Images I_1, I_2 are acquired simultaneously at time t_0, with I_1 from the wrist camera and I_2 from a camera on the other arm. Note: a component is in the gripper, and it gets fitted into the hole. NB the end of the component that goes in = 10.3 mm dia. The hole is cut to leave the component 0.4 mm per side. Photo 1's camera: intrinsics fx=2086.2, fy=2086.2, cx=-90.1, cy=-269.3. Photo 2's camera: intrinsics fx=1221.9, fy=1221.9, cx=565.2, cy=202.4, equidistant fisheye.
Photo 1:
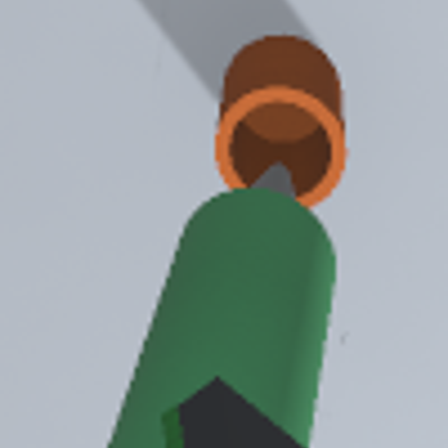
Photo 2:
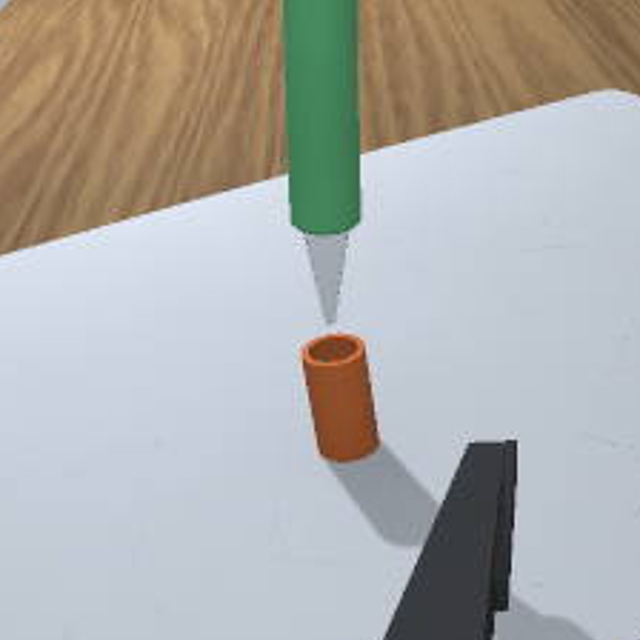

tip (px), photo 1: [279, 173]
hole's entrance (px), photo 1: [280, 150]
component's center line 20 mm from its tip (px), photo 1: [260, 246]
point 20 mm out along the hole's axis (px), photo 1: [278, 207]
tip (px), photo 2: [330, 323]
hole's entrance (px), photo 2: [332, 349]
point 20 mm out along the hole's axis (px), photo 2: [320, 266]
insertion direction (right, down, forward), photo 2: [0.05, 0.92, 0.39]
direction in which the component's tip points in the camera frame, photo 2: [-0.03, 0.94, 0.33]
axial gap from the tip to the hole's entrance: 6 mm
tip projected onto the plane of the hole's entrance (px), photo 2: [334, 347]
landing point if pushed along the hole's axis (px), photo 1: [279, 156]
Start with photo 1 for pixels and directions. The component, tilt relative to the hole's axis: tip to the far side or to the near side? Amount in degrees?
4 degrees to the near side
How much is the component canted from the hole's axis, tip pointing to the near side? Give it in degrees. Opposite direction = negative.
4
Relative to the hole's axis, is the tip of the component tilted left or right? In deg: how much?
4 degrees right
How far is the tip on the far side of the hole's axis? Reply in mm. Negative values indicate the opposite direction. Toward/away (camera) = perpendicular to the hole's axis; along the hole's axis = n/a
1
